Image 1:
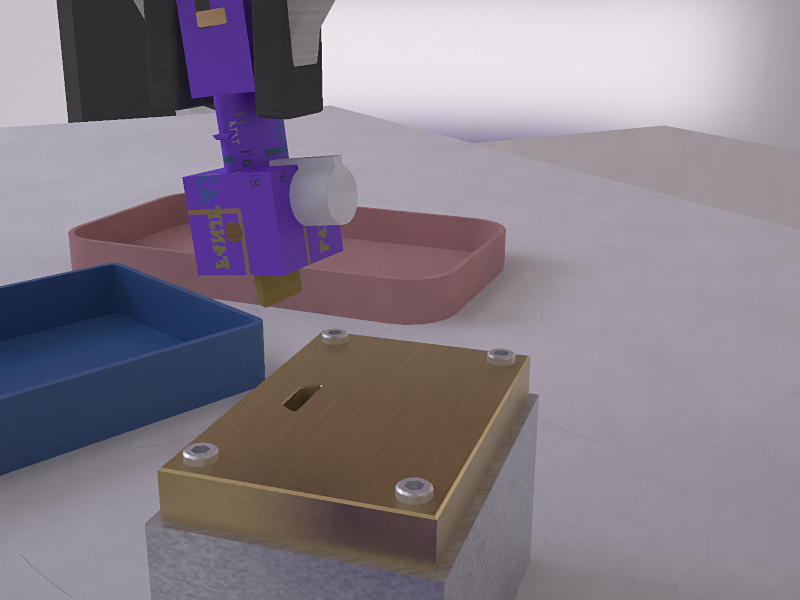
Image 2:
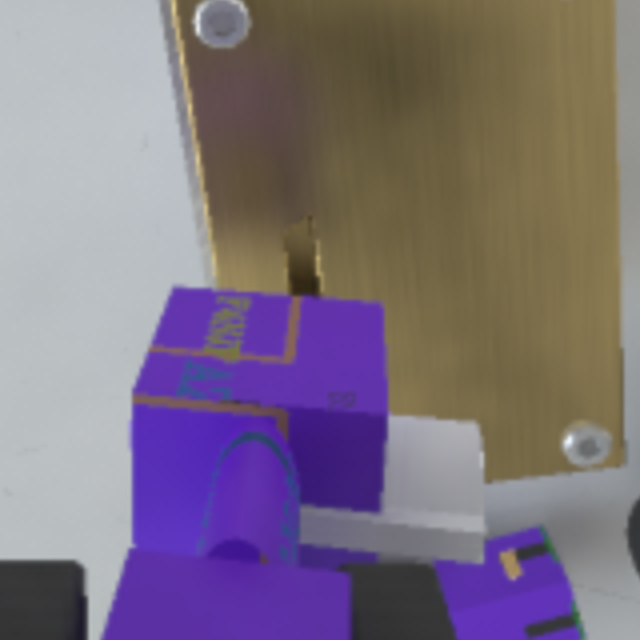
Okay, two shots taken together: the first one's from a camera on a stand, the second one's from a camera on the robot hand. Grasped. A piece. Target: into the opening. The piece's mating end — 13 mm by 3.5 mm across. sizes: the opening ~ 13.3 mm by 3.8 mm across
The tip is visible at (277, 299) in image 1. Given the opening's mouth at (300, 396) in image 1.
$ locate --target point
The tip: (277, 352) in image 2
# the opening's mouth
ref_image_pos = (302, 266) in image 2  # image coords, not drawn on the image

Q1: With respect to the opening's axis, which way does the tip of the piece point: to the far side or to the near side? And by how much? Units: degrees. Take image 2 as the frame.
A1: 3° to the far side

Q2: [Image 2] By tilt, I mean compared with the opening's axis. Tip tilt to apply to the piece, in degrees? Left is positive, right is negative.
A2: +8°

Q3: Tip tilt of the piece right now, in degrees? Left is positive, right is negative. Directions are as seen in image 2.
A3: -8°

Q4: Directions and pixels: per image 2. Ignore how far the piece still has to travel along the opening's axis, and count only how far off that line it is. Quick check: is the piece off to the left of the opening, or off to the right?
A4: It's off to the left.

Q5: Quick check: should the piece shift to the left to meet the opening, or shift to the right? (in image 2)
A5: It should shift to the right.

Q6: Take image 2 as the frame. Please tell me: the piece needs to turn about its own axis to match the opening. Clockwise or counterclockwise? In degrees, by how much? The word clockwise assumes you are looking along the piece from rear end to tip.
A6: 9° counterclockwise

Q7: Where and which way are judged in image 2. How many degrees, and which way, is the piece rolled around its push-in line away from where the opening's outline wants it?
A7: 9° clockwise.
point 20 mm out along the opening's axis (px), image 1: (297, 302)
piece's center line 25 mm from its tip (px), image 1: (259, 173)
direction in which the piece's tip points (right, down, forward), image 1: [0.11, 0.97, 0.23]
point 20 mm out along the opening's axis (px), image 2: (321, 351)
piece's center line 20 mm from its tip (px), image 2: (261, 467)
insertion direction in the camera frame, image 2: [0.00, -0.31, 0.95]
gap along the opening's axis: 20 mm
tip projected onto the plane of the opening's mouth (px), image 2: (265, 267)
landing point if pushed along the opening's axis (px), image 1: (280, 392)
